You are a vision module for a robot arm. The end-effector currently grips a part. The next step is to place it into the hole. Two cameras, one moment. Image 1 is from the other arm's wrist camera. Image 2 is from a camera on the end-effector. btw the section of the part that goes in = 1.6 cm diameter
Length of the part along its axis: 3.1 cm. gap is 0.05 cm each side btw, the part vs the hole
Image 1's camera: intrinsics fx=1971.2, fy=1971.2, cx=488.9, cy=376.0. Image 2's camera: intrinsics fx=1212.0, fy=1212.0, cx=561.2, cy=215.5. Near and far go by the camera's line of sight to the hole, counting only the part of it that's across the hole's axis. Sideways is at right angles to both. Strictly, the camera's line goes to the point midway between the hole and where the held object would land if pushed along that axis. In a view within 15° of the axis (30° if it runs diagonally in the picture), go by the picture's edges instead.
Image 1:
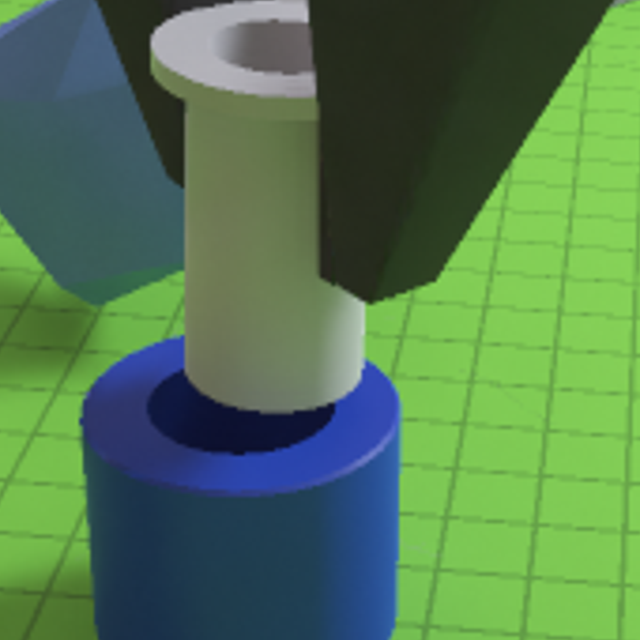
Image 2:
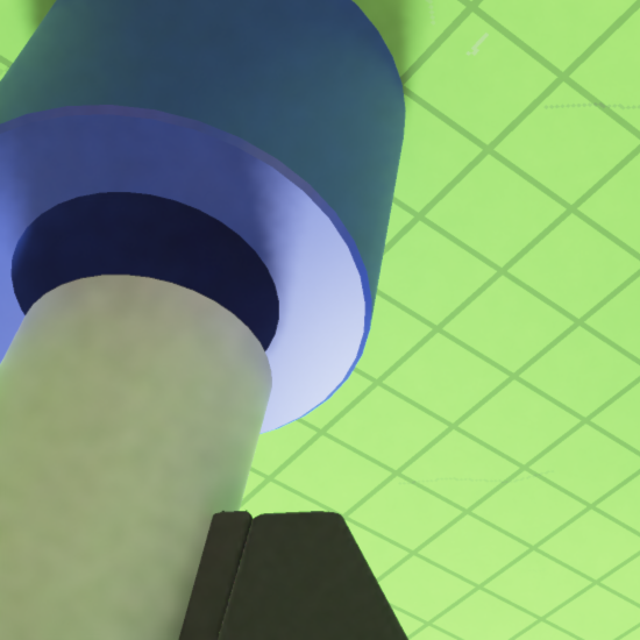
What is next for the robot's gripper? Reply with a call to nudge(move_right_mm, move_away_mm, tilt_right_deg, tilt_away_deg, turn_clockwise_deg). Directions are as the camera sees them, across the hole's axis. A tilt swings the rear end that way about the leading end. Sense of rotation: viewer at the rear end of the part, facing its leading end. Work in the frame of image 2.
nudge(-1.6, -3.1, 0, -2, 0)
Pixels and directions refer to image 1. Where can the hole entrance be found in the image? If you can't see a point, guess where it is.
(241, 403)
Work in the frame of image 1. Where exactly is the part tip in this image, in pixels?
(273, 365)
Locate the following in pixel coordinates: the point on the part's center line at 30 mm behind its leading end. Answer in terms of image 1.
(283, 52)
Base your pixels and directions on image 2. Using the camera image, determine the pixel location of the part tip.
(147, 366)
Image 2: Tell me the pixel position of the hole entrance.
(147, 297)
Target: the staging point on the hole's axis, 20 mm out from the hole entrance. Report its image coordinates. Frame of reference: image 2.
(44, 554)
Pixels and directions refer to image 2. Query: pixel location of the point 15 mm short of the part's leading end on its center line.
(70, 567)
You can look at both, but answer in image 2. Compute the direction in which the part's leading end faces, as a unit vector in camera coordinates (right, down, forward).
[0.02, -0.64, 0.77]
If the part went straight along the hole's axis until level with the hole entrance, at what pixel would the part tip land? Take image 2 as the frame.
(158, 336)
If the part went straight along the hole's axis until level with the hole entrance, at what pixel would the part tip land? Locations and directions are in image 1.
(274, 392)
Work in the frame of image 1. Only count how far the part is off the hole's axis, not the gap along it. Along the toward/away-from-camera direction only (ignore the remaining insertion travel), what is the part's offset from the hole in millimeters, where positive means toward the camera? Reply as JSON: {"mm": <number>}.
{"mm": -1.8}
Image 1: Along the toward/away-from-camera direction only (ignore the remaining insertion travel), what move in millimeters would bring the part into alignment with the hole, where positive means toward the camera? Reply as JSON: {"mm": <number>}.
{"mm": 1.8}
